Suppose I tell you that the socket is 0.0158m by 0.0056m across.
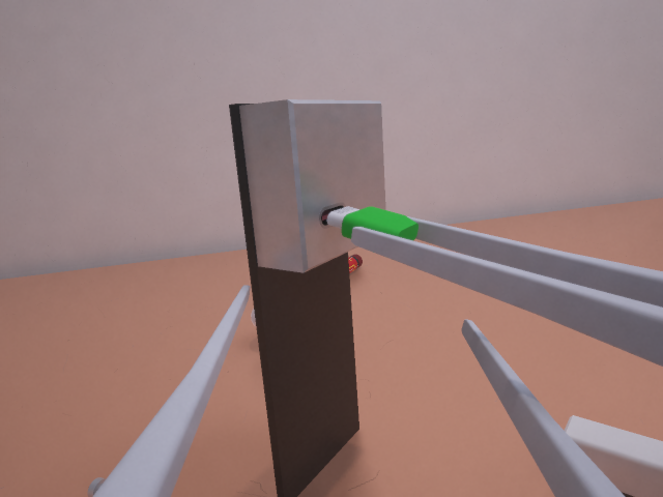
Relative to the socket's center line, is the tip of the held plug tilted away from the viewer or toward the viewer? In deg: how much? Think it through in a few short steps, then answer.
Tip at (338, 215)
20 mm back along its center line: (385, 229)
If it were straight, that would be at (386, 218)
The difference has a component of 0.9 px away from the viewer
At about 1.35 px/mm, that's 0.9 / 1.35 = 0.7 mm
Its back end leans asin(0.7 / 20) = 2° that way, so its tip points toward the viewer
Final answer: Toward, 2°

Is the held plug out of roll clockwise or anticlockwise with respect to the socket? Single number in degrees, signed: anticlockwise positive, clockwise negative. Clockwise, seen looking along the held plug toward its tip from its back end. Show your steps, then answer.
Across its tip, its midline runs from (337, 221) to (339, 208)
Matched to the socket, that would run from (337, 221) to (339, 208)
So it's rolled about 0°
Final answer: 0

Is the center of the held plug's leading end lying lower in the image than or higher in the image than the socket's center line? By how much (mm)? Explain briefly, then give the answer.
Tip at (338, 215), socket at (333, 215)
Gap along the axis ≈ 2.2 mm
Pushed straight in, it lands at (333, 215)
Its miss has a component of 0.0 px toward the top of the picture
Scale that way ≈ 2.69 px/mm
Offset = 0.0 / 2.69 = 0.0 mm
Final answer: 0.0 mm

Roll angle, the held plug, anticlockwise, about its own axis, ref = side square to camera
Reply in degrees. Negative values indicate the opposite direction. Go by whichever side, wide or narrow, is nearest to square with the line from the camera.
20

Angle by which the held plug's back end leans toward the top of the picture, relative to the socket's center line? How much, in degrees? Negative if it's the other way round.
-11

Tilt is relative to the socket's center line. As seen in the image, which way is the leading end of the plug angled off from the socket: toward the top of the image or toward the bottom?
top
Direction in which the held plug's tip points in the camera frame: [-0.81, -0.28, 0.51]
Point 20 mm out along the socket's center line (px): (380, 217)
